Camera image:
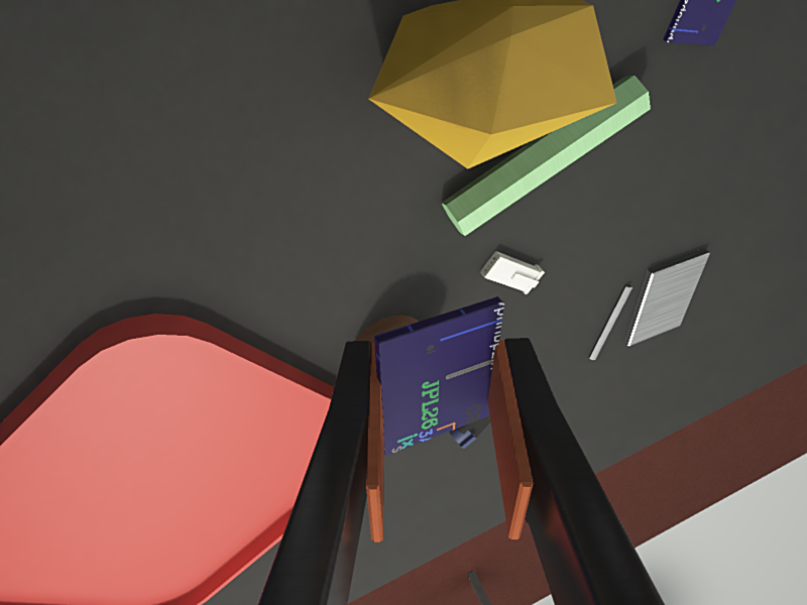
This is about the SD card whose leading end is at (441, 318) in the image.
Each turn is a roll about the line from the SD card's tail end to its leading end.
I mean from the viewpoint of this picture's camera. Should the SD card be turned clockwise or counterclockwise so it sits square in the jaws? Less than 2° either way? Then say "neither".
clockwise
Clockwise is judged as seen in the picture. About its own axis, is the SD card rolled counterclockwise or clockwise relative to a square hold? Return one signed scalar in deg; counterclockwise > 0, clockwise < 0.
24
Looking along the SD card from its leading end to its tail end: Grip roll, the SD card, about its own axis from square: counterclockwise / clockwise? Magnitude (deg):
24° counterclockwise
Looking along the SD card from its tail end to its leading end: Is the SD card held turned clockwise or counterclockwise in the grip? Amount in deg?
24° clockwise
